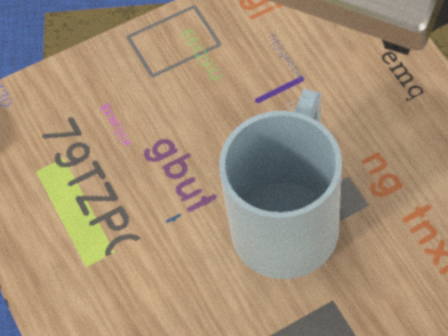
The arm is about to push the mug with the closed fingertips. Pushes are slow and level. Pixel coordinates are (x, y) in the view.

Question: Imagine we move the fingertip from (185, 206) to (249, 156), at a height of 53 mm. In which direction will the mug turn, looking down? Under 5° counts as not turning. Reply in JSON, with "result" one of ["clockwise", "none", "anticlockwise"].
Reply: {"result": "clockwise"}

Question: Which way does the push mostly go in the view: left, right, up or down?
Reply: right
